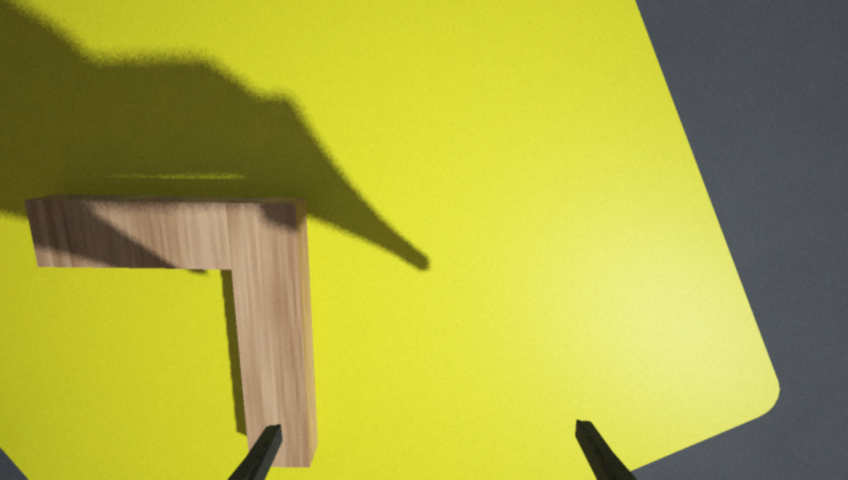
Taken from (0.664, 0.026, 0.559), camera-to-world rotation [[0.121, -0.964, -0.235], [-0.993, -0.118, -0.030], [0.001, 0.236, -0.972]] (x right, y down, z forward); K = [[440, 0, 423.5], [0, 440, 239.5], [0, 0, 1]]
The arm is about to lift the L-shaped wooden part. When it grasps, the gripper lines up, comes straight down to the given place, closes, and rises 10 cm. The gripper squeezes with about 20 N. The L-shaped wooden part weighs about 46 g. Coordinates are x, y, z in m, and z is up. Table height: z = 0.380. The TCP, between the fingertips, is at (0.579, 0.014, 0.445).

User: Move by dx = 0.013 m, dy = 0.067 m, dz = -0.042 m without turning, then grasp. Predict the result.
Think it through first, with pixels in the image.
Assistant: Open fingertips: (141, 311) and (370, 307)
Their height above the table: 0.023 m
Way in: clear.
Between the pads: nothing. They close 0.008 m short of it.
Answer: The fingers miss it, and close on air.

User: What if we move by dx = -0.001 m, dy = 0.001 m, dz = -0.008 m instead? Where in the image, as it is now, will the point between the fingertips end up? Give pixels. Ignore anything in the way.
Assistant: (424, 415)

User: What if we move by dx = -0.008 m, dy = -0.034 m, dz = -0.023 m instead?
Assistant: (519, 415)
